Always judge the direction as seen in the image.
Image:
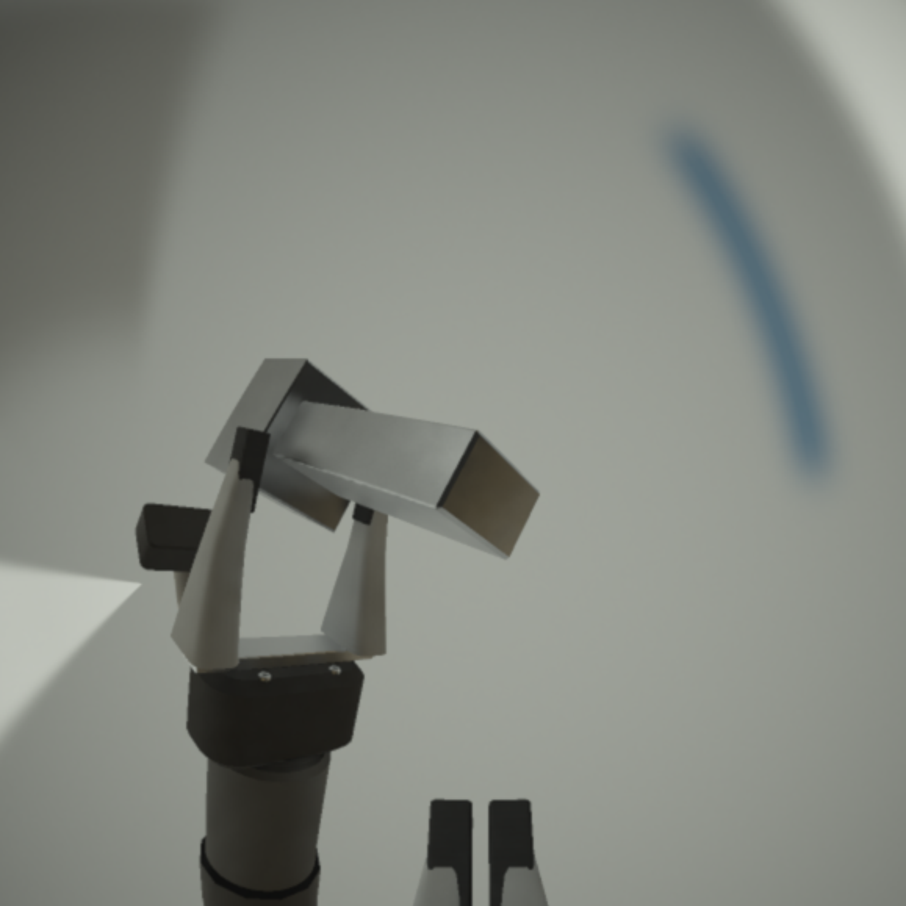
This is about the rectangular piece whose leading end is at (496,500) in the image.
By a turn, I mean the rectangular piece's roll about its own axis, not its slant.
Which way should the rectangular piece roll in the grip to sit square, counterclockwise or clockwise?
counterclockwise

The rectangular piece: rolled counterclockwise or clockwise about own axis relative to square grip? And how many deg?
19° clockwise
